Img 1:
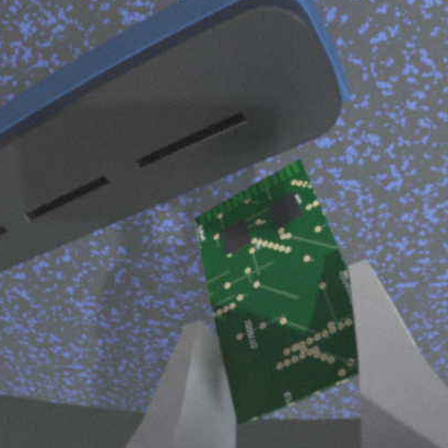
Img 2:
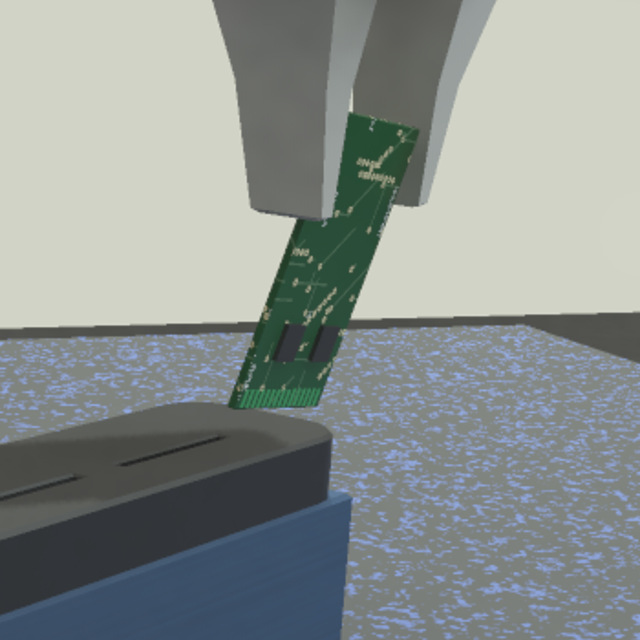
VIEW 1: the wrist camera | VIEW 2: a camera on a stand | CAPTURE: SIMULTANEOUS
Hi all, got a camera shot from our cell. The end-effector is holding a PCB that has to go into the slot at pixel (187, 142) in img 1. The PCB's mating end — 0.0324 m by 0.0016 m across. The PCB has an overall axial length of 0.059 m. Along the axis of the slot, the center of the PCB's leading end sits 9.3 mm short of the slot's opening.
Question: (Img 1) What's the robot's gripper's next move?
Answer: Tilt the PCB's rear end 14.7 degrees left and 5.2 degrees towards the camera, pivoting on its leading end. Turn it 2.1 degrees clockwise, as seen from its rear end. Move the PCB 17.2 mm left and 6.0 mm towards the camera. Then slide it straight in.

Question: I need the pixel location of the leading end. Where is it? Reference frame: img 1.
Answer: (247, 190)

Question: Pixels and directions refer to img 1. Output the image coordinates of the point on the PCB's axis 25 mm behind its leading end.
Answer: (269, 264)

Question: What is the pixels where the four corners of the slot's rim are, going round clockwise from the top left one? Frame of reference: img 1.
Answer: (135, 162), (240, 113), (245, 121), (140, 169)

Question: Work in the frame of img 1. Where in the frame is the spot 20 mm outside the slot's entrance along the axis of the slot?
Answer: (177, 187)

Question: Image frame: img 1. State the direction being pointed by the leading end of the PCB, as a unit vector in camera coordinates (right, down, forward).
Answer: [-0.24, -0.66, 0.71]

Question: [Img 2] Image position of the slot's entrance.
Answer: (172, 449)

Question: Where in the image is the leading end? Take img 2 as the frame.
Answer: (273, 407)

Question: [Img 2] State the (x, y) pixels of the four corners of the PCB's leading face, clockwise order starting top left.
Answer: (226, 406), (310, 404), (317, 407), (234, 409)

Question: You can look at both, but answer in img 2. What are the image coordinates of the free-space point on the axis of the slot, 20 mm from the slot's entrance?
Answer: (180, 345)

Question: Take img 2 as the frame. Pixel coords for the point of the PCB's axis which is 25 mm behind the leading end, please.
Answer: (319, 284)

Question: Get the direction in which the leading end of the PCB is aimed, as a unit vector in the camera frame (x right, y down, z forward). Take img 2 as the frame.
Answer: [-0.36, 0.93, 0.07]

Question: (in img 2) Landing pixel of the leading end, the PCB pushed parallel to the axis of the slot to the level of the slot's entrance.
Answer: (269, 454)

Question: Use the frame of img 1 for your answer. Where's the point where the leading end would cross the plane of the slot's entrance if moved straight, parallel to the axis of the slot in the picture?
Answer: (248, 169)

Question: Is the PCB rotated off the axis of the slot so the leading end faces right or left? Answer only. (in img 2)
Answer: left

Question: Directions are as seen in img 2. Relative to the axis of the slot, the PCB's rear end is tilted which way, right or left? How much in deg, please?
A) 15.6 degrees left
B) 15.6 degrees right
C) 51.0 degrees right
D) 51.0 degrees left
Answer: B
